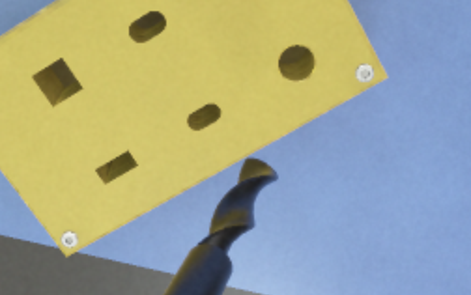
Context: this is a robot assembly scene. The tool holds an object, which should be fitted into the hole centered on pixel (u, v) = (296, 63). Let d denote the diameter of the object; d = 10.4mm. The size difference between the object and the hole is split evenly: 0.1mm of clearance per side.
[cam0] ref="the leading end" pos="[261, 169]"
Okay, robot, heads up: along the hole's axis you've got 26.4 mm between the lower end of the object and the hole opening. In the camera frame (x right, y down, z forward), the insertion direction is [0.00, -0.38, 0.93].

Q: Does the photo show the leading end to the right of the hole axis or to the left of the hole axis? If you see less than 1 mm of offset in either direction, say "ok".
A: Left
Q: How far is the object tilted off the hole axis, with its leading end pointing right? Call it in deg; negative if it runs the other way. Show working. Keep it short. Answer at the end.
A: Leading end at [261, 169]
50 mm back along its center line: [207, 268]
If it were straight, that would be at [280, 257]
The difference has a component of 73.5 px left
At about 4.74 px/mm, that's 73.5 / 4.74 = 15.5 mm
Its tail end leans asin(15.5 / 50) = 18° that way, so its leading end points right
=> 18
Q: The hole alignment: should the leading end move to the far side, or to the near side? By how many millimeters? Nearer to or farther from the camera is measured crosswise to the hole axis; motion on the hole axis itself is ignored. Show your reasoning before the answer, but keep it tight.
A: Leading end at [261, 169], hole at [296, 63]
Gap along the axis ≈ 26.4 mm
Pushed straight in, it lands at [255, 137]
Its miss has a component of 56.3 px to the far side
Scale that way ≈ 3.23 px/mm
Offset = 56.3 / 3.23 = 17.4 mm
=> 17.4 mm to the near side
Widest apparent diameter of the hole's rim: 37 px
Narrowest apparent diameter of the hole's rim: 35 px
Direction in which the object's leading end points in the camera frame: [0.31, -0.43, 0.85]
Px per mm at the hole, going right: 3.5
